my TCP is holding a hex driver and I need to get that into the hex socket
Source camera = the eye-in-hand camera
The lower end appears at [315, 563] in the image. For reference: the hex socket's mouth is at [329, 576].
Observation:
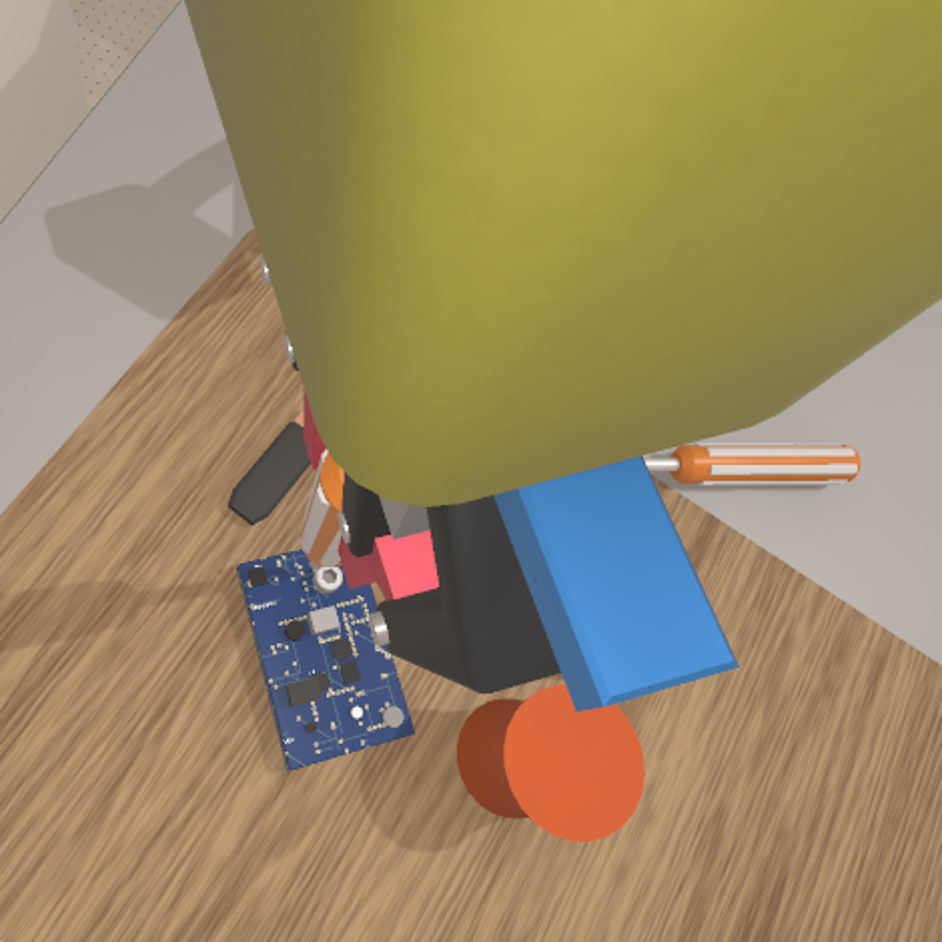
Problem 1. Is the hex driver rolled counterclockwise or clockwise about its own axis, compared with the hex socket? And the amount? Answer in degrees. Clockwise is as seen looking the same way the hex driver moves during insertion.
Unclear from this view: probably between 25° clockwise and 9° counterclockwise. A closer look or another angle would help.
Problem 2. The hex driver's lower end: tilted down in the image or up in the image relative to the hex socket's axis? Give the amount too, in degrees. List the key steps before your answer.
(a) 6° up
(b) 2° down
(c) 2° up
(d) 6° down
Lower end at [315, 563]
50 mm back along its center line: [327, 542]
If it were straight, that would be at [344, 524]
The difference has a component of 17.7 px down in the image
At about 3.48 px/mm, that's 17.7 / 3.48 = 5.1 mm
Its tail end leans asin(5.1 / 50) = 6° that way, so its lower end points up in the image
=> a
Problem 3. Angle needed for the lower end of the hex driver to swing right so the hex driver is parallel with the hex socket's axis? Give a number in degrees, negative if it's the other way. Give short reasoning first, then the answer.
Lower end at [315, 563]
50 mm back along its center line: [327, 542]
If it were straight, that would be at [344, 524]
The difference has a component of 16.5 px left
At about 3.54 px/mm, that's 16.5 / 3.54 = 4.7 mm
Its tail end leans asin(4.7 / 50) = 5° that way, so its lower end points right
=> -5
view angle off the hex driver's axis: 8°
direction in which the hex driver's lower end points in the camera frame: [-0.04, 0.21, 0.98]
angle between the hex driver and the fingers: 8°
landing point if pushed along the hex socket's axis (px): [313, 566]
